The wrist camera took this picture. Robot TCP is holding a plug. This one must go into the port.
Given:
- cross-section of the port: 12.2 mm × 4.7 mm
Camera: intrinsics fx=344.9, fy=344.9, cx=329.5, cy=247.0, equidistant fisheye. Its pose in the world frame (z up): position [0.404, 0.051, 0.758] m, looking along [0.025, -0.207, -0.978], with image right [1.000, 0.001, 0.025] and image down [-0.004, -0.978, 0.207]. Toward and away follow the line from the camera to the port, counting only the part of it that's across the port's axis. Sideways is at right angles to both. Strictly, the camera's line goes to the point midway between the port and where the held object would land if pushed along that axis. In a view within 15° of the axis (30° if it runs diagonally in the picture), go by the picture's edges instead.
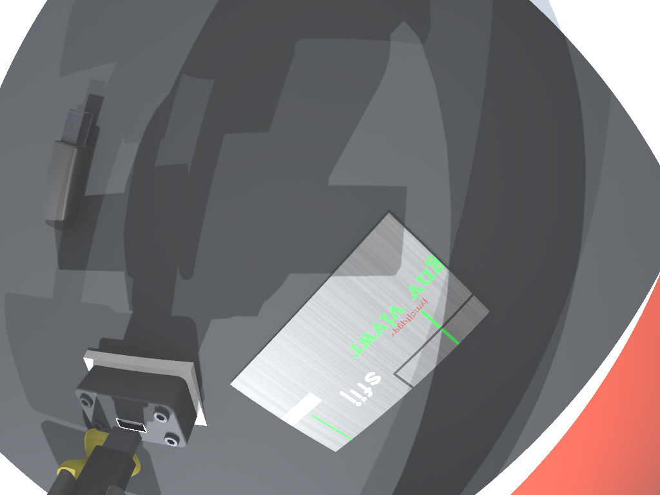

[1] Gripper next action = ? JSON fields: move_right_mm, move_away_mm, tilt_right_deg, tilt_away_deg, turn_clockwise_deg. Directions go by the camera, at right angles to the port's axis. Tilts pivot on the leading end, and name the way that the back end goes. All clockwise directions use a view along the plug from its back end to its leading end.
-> {"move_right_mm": 0.0, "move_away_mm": -0.1, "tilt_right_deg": 0, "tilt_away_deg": 0, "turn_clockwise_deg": 0}

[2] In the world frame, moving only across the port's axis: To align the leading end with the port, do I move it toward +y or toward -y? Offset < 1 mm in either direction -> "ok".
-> ok

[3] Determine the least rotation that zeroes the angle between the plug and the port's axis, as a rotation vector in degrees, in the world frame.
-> [0, 0, 0]

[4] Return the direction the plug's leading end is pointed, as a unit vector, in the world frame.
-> [0.00, 0.13, -0.99]
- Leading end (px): [127, 432]
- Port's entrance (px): [131, 425]
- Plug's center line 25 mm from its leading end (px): [102, 481]
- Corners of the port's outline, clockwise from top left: [116, 419], [142, 424], [146, 431], [120, 426]
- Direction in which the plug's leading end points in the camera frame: [-0.02, -0.33, 0.94]
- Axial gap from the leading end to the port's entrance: 3.6 mm
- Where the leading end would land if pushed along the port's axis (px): [131, 425]
